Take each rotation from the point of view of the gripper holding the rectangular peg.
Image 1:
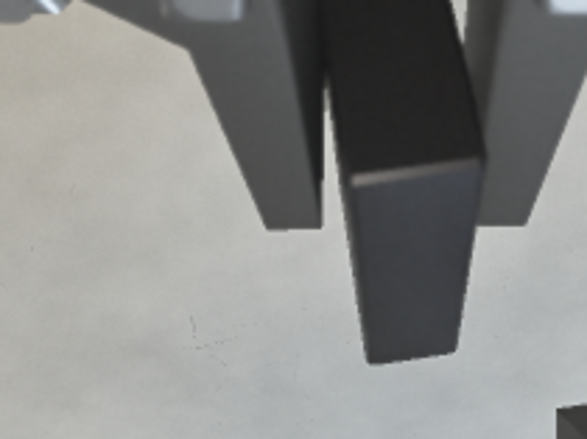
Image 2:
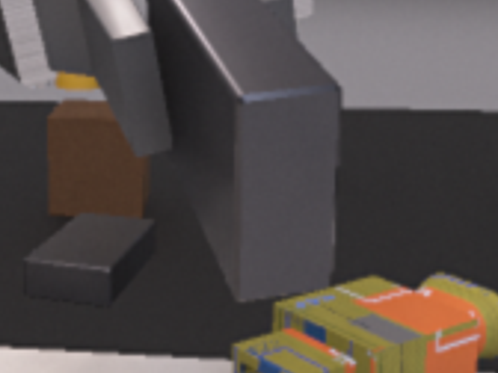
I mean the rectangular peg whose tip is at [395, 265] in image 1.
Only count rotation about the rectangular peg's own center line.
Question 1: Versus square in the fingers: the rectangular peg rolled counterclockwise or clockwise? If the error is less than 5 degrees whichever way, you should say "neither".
counterclockwise
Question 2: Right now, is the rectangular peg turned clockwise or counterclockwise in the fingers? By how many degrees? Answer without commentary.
counterclockwise, 8 degrees
